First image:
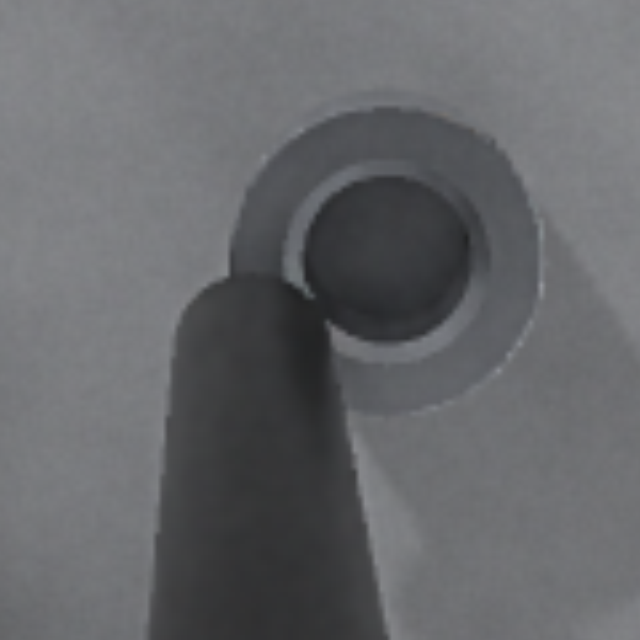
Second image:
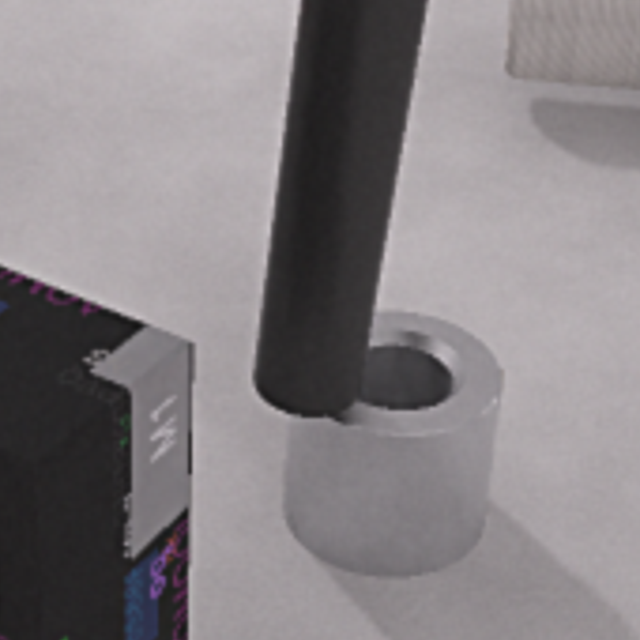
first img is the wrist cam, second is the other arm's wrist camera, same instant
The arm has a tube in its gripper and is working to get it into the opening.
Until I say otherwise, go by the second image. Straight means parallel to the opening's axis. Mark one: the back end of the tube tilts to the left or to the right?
right

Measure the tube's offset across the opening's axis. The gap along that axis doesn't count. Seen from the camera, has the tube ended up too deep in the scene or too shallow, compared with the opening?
Too shallow

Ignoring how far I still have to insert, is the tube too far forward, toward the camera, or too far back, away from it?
It's too far forward.

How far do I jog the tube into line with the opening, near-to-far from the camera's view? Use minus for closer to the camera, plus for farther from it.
+9.1 mm

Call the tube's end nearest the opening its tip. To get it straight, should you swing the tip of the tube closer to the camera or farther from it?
closer

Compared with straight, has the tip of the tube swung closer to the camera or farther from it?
farther

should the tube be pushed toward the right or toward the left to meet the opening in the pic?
toward the right

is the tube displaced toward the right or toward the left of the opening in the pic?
toward the left
